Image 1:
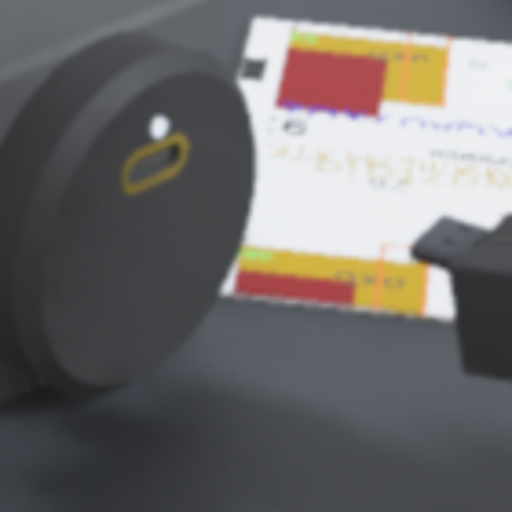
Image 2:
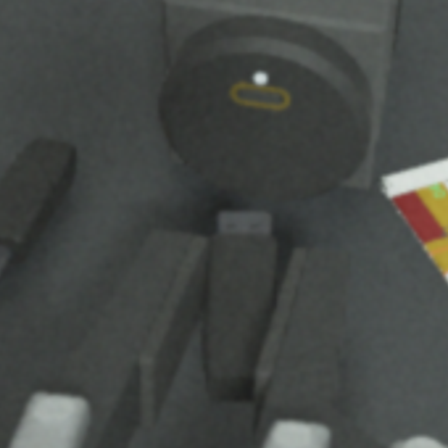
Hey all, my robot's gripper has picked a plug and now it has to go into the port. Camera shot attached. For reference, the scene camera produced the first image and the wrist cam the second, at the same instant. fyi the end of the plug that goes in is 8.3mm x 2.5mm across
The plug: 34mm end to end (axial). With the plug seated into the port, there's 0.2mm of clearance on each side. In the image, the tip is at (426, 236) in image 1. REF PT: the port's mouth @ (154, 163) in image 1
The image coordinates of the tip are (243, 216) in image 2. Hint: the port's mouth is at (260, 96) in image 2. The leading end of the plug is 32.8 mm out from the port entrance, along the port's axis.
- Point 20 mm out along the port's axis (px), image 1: (304, 226)
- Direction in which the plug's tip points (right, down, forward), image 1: [-0.88, -0.26, 0.39]
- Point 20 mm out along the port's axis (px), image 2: (239, 171)
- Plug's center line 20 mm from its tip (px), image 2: (240, 313)
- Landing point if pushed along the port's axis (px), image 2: (277, 88)
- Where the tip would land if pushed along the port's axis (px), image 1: (175, 134)

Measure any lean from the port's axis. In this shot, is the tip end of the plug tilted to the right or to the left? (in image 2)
It's tilted to the left.

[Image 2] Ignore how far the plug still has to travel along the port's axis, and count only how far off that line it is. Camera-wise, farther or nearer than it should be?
Nearer

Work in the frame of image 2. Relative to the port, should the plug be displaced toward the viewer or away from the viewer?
Away from the viewer

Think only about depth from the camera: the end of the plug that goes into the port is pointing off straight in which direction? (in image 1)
Toward the camera

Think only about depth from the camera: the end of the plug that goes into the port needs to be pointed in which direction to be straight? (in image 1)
Away from the camera

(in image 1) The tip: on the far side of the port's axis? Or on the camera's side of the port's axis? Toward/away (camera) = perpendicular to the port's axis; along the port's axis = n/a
Far side

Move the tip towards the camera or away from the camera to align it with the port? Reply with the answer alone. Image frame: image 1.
Towards
